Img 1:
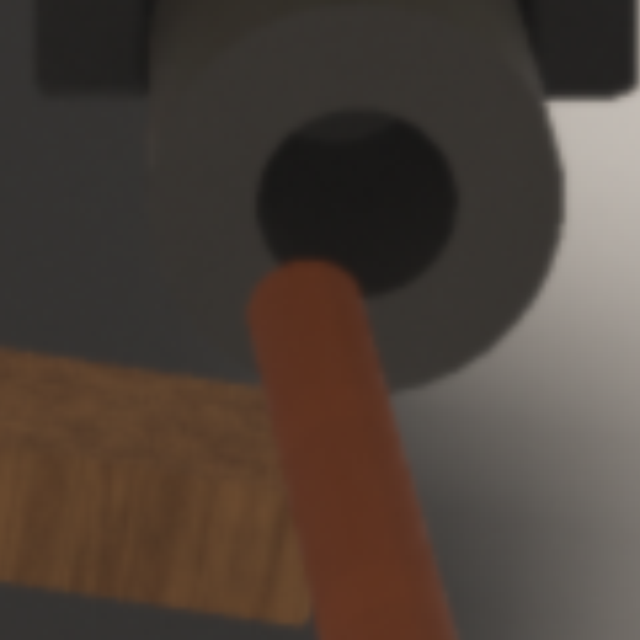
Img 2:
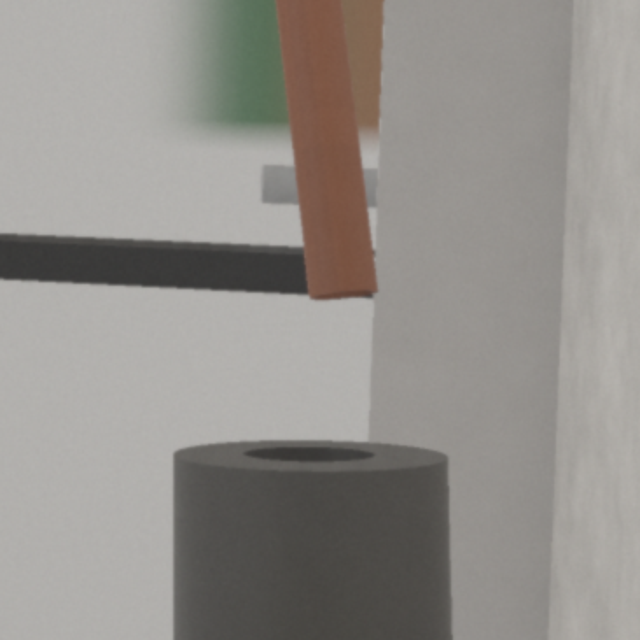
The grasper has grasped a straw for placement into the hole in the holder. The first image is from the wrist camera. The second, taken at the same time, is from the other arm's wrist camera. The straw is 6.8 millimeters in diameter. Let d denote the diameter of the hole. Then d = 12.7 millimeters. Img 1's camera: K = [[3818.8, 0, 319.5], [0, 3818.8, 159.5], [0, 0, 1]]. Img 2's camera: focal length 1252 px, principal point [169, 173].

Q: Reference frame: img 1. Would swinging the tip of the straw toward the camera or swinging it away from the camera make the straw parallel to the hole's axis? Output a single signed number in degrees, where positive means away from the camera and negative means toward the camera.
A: 7
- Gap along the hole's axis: 15.2 mm
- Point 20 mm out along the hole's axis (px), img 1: [373, 324]
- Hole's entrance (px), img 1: [357, 204]

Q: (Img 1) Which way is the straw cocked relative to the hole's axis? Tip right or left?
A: Left

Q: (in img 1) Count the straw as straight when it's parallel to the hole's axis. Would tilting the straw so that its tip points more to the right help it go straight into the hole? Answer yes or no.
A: yes

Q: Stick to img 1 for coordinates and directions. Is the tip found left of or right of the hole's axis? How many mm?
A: Left, 3.9 mm

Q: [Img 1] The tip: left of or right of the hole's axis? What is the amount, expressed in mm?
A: Left, 3.9 mm
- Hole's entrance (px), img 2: [308, 453]
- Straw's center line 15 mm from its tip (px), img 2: [326, 147]
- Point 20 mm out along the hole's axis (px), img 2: [306, 245]
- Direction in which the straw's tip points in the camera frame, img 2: [0.09, 0.97, -0.22]

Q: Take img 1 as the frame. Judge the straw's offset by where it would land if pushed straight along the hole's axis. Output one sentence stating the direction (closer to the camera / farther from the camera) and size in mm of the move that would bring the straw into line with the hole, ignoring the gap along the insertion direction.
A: Move it 0.7 mm closer to the camera.

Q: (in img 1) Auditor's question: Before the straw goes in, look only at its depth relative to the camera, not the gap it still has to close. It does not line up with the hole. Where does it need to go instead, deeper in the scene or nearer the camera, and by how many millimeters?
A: Nearer the camera, 0.7 mm
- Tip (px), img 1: [305, 311]
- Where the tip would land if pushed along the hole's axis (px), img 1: [297, 221]
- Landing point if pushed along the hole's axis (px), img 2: [346, 452]
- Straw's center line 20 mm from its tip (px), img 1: [349, 487]
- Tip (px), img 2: [343, 295]
